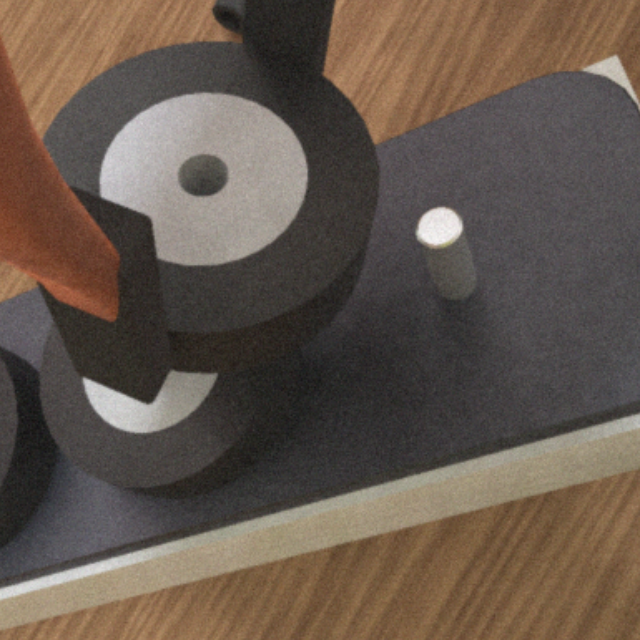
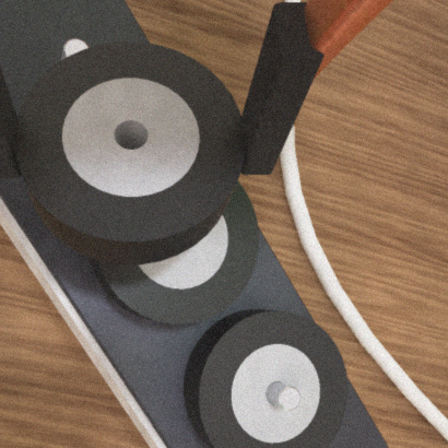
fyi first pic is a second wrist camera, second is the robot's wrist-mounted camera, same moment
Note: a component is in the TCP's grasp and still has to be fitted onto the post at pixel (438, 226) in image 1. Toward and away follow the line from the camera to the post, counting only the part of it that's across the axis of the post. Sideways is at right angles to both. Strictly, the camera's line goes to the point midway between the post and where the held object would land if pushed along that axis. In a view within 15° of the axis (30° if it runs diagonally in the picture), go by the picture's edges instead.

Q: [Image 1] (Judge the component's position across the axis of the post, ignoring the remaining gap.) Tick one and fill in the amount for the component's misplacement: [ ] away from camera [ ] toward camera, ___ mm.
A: Away from camera, 14.4 mm
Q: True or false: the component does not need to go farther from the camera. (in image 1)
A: True
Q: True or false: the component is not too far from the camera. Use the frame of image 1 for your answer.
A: False
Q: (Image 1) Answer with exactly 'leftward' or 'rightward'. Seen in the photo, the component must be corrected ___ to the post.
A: rightward
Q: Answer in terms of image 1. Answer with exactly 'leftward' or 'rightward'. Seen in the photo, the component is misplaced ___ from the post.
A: leftward
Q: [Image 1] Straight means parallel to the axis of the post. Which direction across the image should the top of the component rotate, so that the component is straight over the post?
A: Left
